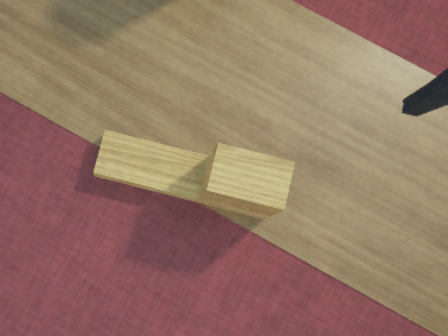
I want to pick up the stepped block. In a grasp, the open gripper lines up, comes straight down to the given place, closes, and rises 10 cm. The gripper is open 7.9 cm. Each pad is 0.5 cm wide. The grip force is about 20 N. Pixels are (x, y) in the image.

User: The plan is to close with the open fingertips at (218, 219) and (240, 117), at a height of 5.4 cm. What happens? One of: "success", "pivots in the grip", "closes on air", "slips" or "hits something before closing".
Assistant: closes on air
